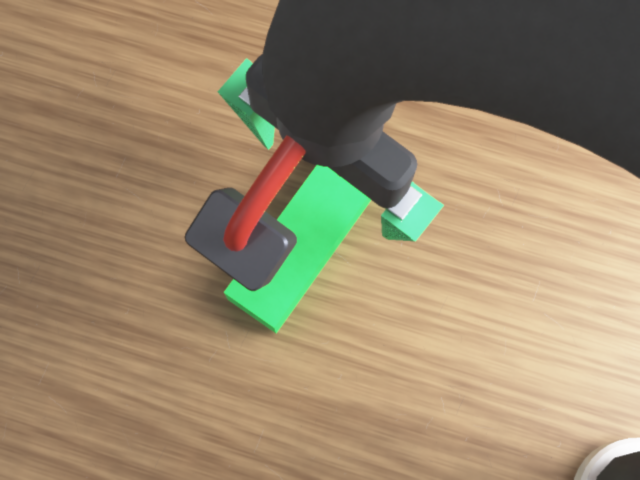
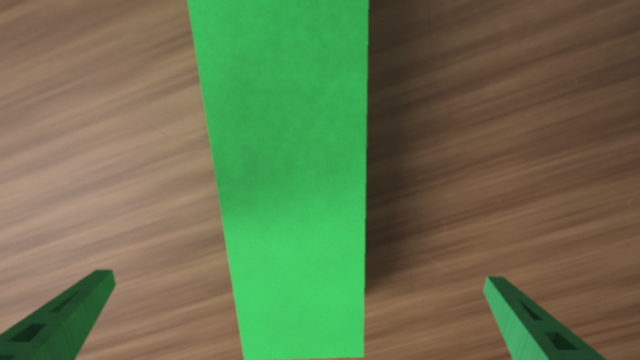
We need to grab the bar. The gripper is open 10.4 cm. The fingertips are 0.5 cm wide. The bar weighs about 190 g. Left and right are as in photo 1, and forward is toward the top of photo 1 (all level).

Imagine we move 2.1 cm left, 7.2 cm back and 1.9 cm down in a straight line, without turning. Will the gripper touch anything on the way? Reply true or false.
false
